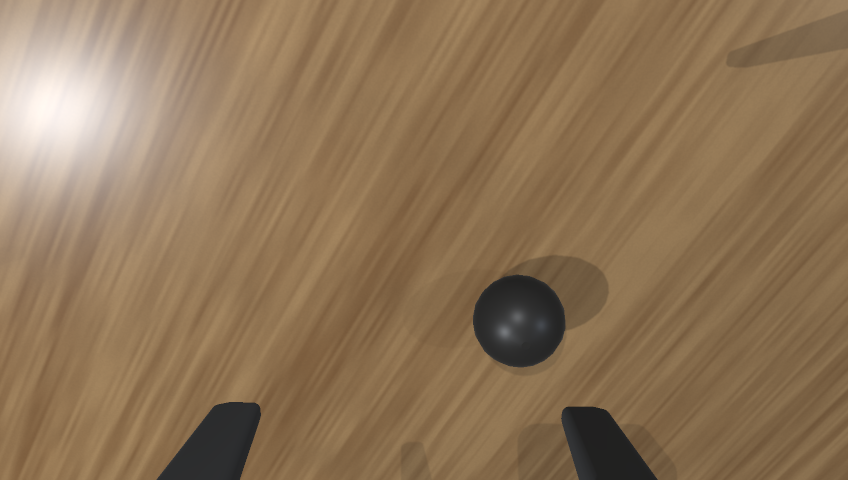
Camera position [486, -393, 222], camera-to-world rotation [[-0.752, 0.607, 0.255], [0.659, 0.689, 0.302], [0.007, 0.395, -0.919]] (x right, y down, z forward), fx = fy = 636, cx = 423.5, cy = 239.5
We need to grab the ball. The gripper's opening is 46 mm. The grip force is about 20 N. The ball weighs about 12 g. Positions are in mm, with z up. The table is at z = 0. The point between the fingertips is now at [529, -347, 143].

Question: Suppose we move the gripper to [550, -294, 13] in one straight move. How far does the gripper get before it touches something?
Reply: About 124 mm

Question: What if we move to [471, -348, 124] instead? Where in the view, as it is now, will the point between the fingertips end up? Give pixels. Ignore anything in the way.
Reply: [677, 132]

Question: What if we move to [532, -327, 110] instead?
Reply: [460, 376]

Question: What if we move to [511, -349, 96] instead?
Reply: [468, 218]

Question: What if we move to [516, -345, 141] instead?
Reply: [480, 364]
